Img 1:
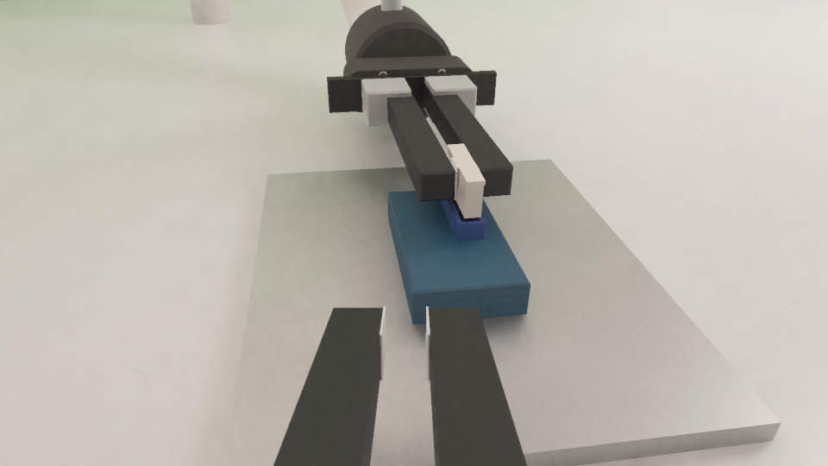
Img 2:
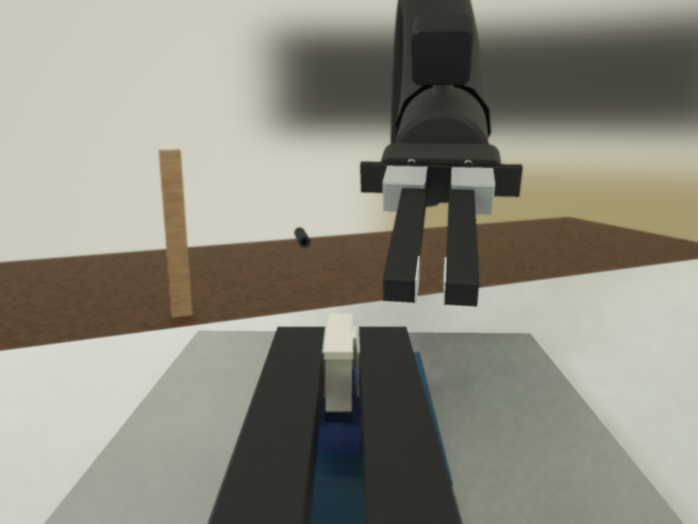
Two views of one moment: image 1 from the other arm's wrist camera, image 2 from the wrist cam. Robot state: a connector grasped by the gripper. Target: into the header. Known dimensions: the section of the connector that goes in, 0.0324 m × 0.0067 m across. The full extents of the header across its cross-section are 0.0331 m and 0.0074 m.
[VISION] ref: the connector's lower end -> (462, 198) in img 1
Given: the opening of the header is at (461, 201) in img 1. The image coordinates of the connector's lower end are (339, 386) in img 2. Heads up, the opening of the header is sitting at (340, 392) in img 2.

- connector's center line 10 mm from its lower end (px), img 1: (464, 176)
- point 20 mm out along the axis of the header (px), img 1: (464, 157)
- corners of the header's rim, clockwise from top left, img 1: (445, 185), (461, 184), (480, 220), (461, 221)
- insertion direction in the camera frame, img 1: [-0.01, 0.86, 0.52]
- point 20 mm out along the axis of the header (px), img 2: (340, 326)
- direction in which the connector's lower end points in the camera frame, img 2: [0.00, 0.98, 0.19]
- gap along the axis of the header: 2 mm
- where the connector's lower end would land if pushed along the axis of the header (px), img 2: (339, 392)
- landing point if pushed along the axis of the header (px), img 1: (462, 202)
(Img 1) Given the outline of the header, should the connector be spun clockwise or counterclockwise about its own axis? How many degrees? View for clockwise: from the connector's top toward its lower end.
clockwise, 1 deg
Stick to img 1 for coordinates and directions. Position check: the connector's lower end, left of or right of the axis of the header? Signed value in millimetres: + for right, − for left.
0
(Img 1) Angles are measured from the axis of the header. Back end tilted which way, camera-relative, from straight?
Toward the camera.
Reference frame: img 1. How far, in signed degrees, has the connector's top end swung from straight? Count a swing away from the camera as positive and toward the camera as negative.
-2°
